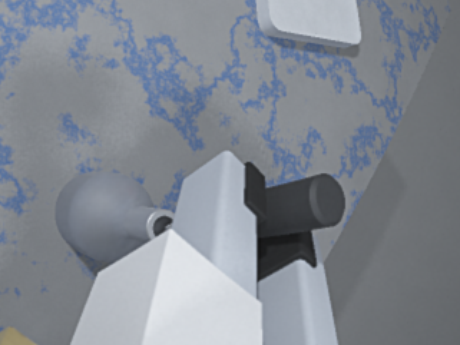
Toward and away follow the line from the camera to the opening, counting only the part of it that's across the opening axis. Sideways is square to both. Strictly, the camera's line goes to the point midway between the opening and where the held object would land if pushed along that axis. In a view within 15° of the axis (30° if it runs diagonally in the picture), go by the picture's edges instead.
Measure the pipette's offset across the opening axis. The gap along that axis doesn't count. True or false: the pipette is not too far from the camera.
True
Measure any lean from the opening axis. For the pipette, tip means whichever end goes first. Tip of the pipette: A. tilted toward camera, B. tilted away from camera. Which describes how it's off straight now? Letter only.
A
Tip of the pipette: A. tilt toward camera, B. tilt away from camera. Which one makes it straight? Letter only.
B
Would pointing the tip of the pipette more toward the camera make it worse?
Yes
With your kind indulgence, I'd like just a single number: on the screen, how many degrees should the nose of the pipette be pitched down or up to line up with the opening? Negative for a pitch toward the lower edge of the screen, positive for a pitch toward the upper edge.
+9.6°
